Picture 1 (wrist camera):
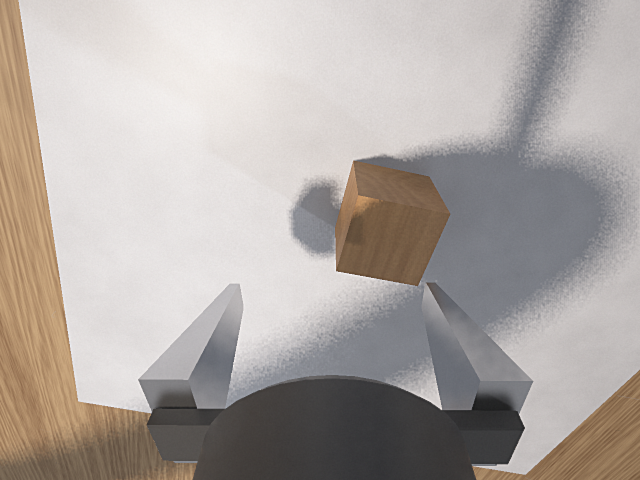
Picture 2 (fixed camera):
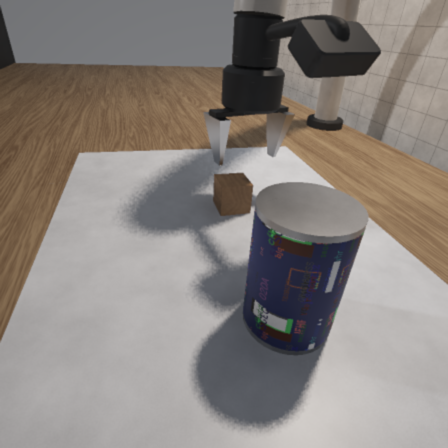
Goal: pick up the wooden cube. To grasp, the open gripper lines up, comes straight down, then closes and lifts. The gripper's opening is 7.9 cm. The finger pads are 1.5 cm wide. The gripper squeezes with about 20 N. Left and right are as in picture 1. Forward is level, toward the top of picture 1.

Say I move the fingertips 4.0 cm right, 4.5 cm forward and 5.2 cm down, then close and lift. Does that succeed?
No

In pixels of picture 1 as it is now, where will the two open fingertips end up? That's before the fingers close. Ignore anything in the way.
(333, 156) and (497, 154)

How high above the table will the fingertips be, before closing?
0.7 cm

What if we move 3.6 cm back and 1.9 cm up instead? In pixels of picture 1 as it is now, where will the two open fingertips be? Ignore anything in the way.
(242, 384) and (420, 385)

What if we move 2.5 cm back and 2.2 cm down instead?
(255, 304) and (407, 304)
